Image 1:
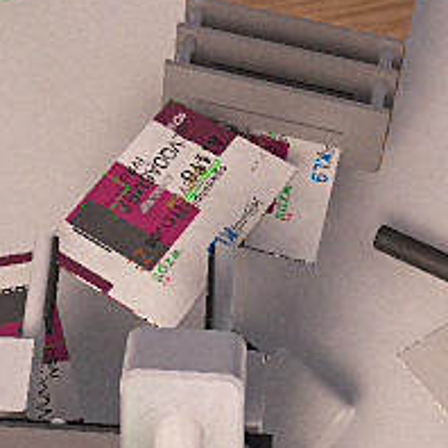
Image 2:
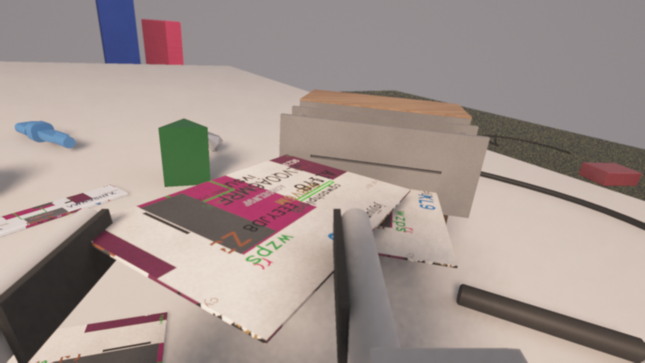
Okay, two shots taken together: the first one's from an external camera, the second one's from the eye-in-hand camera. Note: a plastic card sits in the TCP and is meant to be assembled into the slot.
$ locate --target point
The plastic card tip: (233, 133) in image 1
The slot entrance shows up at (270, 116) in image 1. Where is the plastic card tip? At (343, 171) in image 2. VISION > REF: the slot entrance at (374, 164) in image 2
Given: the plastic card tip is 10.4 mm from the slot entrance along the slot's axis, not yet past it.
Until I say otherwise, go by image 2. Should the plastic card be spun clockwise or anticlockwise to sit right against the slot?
anticlockwise
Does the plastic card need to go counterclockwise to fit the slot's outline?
Yes
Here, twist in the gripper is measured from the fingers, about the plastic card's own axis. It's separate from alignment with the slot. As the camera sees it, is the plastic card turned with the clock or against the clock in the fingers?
with
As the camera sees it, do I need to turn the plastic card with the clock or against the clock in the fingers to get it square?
against
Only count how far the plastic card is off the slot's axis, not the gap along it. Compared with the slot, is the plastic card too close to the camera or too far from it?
Too far
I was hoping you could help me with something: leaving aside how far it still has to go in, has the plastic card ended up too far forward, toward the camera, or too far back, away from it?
back
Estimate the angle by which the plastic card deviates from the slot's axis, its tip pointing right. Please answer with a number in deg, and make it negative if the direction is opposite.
19
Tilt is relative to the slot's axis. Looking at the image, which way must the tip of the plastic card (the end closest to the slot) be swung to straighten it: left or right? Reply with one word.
left
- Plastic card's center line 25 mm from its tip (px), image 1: (197, 176)
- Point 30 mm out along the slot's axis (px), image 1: (253, 180)
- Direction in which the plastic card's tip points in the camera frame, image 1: [0.57, -0.53, 0.62]
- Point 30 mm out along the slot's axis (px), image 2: (370, 192)
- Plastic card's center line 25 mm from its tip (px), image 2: (312, 188)
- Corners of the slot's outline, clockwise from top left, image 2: (313, 154), (438, 171), (438, 174), (312, 157)
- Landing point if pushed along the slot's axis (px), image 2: (346, 163)
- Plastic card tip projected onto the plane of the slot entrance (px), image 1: (239, 111)
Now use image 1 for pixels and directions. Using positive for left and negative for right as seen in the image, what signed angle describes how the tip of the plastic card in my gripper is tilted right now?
-19°
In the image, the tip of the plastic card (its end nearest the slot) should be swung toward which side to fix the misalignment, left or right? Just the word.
left
